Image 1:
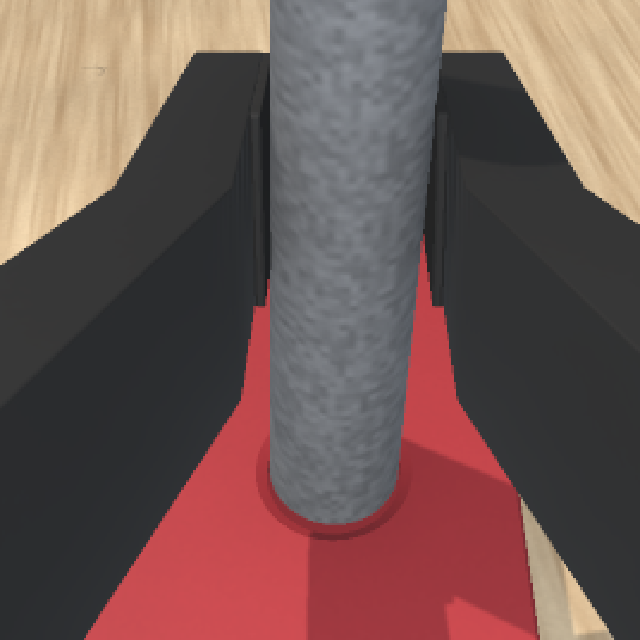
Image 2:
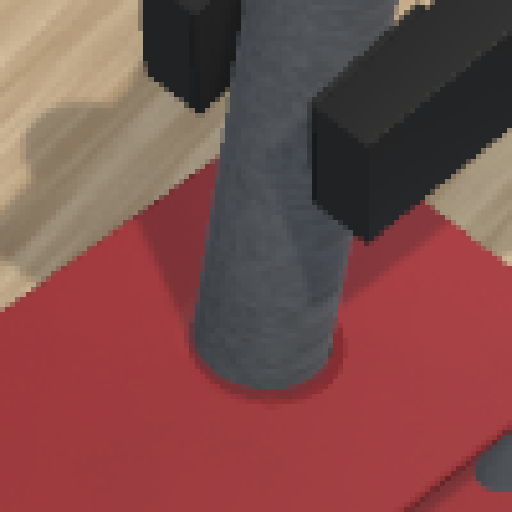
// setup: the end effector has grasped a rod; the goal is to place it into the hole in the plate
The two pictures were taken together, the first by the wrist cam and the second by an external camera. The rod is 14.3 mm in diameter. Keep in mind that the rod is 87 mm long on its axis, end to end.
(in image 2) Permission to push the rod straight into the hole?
Yes. It's lined up and straight, so push it straight in.
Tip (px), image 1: [333, 465]
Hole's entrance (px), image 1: [333, 468]
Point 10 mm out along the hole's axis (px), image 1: [332, 408]
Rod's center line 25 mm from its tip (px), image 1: [342, 306]
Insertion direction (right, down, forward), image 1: [0.00, 0.84, 0.54]
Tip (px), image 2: [261, 336]
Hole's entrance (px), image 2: [260, 339]
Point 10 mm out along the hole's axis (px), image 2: [275, 277]
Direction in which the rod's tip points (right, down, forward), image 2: [0.01, 0.67, 0.74]
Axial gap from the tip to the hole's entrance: 0.0 cm
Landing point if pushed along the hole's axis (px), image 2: [260, 339]
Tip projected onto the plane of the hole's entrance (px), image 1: [333, 468]
